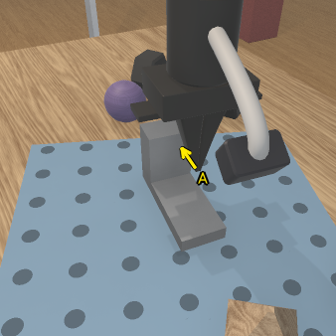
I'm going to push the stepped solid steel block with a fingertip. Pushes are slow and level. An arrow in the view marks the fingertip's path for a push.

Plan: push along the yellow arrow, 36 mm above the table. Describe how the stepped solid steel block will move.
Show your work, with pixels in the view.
The push goes from (194, 167) to (182, 148).
In the view, it goes mostly up.
The center of mass is at (173, 174). Projected to the push's height, it's at (173, 166).
The push's line passes right of the center of mass.
Pushing up, right of the center of mass, turns it counterclockwise.
Answer: It slides, and turns counterclockwise by about 15° (seen from above).
